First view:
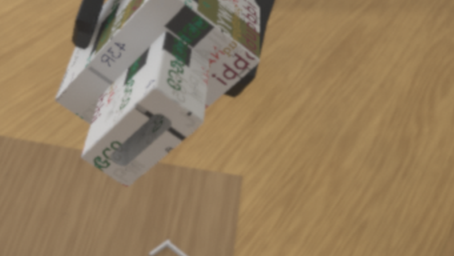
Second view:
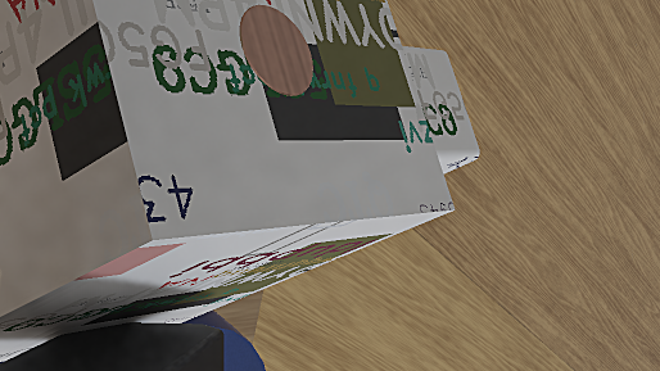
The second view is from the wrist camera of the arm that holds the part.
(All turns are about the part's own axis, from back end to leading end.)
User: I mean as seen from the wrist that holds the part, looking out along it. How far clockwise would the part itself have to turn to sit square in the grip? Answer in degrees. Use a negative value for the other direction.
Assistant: 21
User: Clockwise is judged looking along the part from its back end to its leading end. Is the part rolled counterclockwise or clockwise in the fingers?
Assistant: counterclockwise
